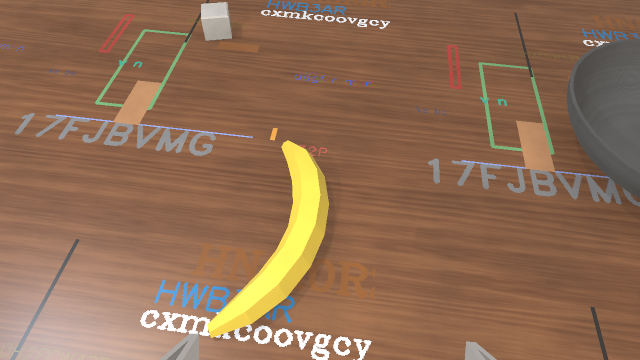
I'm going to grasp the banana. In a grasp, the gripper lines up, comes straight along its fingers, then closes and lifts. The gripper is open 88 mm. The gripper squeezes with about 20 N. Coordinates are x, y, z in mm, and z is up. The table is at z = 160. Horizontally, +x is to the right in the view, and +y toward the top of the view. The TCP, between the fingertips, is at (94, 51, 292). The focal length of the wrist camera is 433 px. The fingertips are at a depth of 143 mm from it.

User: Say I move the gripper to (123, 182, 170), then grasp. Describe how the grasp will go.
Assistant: A finger hits the banana on the way in.

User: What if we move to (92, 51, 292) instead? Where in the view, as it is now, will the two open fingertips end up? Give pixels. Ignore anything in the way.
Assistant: (193, 346) and (459, 354)
